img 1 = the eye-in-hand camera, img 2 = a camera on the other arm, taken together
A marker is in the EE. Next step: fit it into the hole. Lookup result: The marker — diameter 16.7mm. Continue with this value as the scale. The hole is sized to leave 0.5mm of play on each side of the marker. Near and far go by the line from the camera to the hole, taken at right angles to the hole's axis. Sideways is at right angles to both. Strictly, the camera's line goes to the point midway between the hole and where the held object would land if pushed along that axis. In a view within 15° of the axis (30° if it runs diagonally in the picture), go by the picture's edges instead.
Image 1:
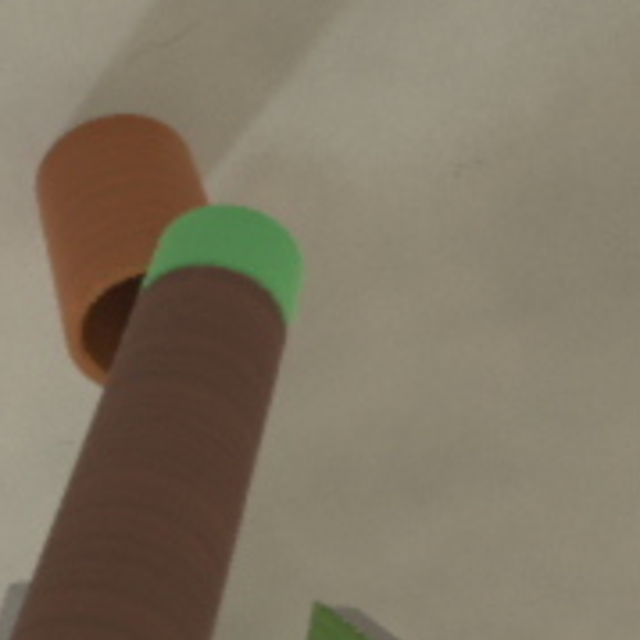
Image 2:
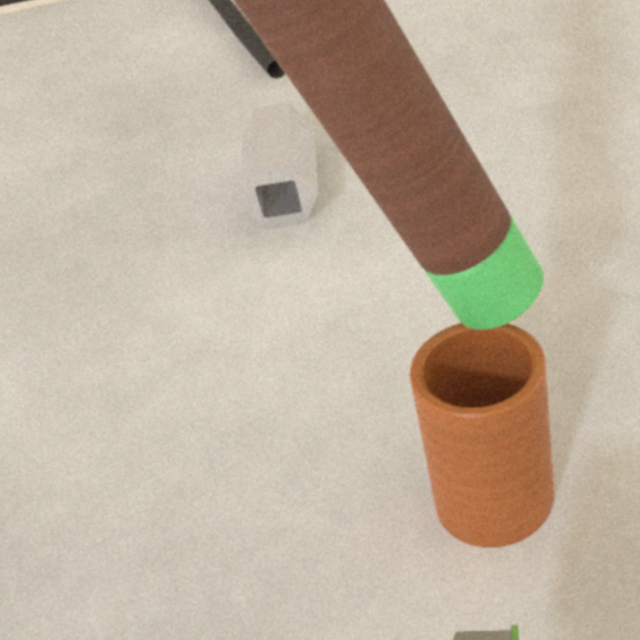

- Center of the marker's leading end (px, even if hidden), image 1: (228, 261)
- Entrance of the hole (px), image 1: (155, 330)
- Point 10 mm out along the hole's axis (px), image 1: (169, 381)
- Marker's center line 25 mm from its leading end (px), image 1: (190, 383)
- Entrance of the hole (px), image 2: (477, 364)
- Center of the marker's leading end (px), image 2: (501, 295)
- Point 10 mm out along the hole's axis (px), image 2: (471, 318)
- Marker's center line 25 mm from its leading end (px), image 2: (432, 188)
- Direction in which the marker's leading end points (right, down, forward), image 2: [0.39, 0.68, 0.62]
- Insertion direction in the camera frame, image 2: [0.05, 0.78, 0.63]
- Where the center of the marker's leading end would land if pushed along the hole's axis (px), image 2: (502, 307)
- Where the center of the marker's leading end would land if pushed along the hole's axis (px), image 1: (224, 248)
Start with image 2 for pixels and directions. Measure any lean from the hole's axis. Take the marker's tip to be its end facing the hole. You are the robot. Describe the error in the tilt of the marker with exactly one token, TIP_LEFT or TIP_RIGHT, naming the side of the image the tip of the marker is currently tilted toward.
TIP_RIGHT
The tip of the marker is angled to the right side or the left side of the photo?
It is angled to the right side.
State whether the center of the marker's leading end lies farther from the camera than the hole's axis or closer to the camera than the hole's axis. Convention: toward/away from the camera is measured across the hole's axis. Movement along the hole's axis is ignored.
Farther
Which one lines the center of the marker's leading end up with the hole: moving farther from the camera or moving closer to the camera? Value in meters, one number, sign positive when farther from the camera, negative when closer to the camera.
-0.0131
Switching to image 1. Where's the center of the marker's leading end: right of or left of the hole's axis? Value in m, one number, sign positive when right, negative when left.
0.0105
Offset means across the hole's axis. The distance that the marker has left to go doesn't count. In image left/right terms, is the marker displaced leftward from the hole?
No
